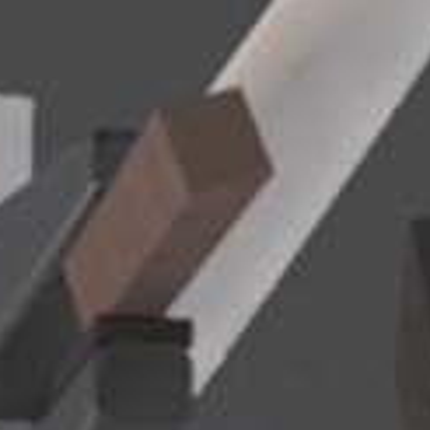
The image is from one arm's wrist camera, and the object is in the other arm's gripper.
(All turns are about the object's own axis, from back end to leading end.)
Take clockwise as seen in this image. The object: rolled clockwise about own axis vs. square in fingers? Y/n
no

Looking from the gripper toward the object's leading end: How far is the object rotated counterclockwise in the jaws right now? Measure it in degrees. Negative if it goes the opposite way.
-19.1

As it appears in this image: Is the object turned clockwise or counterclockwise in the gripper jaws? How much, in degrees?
counterclockwise, 19.1°

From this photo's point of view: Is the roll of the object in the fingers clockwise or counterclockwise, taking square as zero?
counterclockwise
